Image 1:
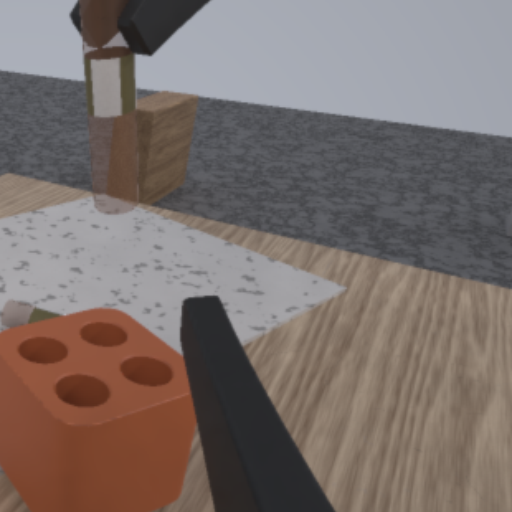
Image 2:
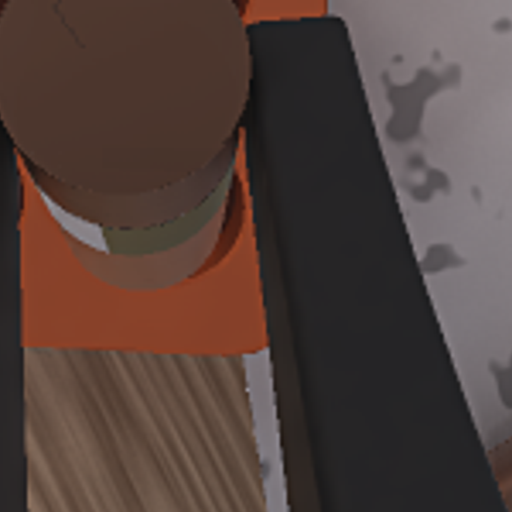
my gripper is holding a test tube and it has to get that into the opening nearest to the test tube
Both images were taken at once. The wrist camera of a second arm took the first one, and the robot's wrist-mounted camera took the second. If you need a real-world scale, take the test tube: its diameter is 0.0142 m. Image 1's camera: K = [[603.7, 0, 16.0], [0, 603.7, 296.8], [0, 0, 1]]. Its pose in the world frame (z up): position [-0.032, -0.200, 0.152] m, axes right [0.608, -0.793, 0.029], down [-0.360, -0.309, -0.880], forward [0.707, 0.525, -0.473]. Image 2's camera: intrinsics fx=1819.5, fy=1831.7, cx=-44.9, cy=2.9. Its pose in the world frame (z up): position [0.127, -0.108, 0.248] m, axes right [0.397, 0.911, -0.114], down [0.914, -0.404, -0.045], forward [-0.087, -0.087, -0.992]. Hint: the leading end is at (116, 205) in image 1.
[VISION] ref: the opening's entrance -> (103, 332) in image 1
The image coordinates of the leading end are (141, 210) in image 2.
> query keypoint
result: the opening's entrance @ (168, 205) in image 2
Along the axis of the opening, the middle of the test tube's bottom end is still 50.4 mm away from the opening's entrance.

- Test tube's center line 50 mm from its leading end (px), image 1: (108, 41)
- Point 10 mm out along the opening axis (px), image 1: (106, 309)
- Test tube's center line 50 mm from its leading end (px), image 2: (125, 106)
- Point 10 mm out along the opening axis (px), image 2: (169, 211)
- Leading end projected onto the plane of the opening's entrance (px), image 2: (146, 180)
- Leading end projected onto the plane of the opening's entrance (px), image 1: (101, 337)

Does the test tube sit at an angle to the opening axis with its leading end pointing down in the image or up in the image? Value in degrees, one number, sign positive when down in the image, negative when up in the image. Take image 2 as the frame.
11

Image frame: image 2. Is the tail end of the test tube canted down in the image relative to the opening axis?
No

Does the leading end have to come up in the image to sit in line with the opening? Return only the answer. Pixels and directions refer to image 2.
No

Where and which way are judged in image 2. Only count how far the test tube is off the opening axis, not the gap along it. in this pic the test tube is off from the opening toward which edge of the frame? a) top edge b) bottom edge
a

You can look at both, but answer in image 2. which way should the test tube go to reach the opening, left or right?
right

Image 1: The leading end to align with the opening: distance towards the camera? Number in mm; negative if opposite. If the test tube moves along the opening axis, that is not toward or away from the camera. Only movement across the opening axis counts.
-3.7

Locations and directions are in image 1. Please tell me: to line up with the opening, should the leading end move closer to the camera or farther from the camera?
Farther
